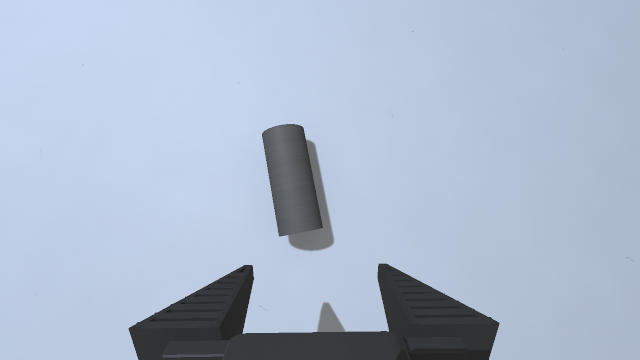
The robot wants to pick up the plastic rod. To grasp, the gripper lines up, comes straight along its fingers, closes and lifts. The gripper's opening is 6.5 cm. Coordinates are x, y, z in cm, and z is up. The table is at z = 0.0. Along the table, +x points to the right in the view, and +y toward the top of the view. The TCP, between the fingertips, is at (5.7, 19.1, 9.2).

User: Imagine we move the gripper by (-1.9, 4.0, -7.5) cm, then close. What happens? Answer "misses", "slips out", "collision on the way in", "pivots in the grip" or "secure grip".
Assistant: secure grip

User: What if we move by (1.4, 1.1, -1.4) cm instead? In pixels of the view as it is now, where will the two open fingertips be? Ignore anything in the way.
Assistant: (284, 247) and (396, 246)

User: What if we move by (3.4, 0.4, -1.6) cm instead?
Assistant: (318, 260) and (429, 258)

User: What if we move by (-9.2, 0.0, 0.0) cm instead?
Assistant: (74, 272) and (201, 270)

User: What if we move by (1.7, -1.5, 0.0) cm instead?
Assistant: (285, 302) and (412, 300)

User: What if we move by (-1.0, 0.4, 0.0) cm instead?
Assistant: (234, 263) and (358, 261)

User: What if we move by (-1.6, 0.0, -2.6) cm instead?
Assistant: (236, 265) and (342, 263)

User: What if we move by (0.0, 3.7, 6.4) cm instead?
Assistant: (212, 182) and (418, 181)
